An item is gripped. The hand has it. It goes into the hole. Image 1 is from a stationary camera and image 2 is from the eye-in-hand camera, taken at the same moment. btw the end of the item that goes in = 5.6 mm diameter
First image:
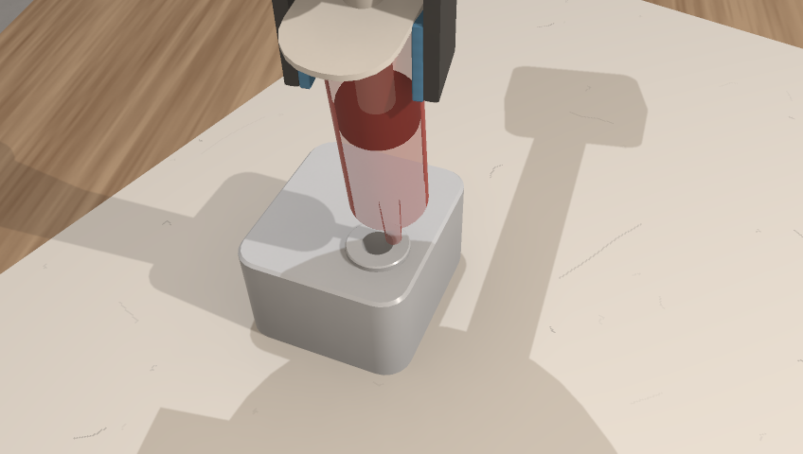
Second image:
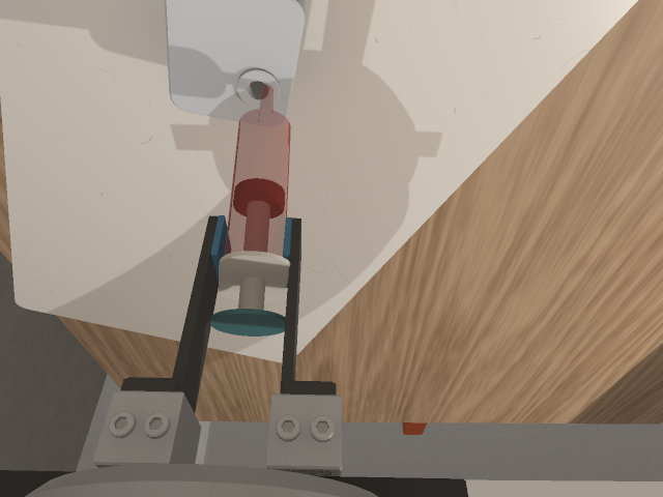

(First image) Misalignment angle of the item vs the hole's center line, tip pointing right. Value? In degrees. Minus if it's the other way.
3
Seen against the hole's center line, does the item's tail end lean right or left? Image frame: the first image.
Left
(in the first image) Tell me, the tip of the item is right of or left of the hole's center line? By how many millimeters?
4.6 mm right
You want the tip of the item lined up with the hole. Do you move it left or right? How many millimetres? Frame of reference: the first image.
4.6 mm left
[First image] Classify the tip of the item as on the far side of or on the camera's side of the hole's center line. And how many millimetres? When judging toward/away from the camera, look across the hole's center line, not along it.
0.4 mm to the far side
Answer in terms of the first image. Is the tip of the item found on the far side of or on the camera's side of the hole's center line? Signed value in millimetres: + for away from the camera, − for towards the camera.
0.4
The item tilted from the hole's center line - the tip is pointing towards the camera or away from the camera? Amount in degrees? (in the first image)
13° away
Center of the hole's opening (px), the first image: (377, 243)
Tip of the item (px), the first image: (393, 238)
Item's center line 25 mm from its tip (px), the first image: (387, 186)
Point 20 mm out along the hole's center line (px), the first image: (374, 190)
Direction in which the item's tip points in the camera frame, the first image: [0.05, 0.53, 0.85]
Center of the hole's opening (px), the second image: (258, 90)
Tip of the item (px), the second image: (267, 89)
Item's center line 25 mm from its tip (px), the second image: (264, 136)
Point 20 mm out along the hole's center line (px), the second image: (253, 118)
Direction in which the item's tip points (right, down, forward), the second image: [0.00, -0.89, 0.46]
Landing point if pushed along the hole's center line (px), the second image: (268, 87)
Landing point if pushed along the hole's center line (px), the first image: (393, 241)
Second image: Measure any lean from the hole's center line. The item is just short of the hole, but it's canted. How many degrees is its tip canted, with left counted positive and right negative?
+3°
